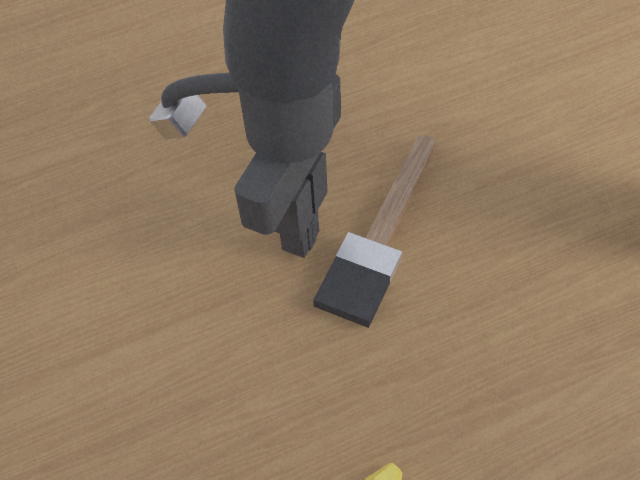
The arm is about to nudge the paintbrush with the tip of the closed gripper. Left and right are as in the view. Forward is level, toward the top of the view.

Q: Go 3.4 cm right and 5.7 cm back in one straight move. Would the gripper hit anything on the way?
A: Yes
